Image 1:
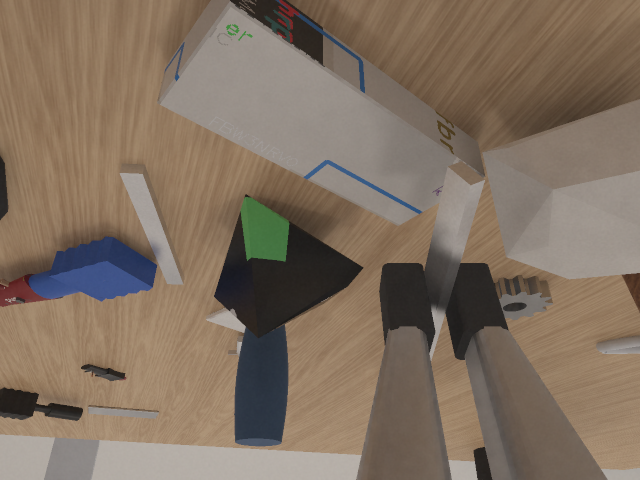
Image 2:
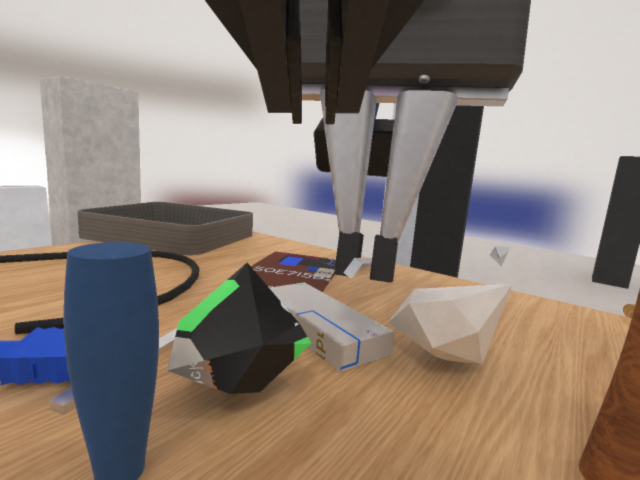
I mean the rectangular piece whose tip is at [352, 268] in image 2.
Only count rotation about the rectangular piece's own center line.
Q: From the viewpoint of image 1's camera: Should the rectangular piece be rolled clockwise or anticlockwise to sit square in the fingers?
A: clockwise
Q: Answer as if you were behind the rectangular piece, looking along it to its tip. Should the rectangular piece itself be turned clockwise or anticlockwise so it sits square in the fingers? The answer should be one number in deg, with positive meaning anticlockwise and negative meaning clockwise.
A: -29
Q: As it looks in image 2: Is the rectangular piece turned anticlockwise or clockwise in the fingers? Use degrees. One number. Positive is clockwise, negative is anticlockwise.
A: 29
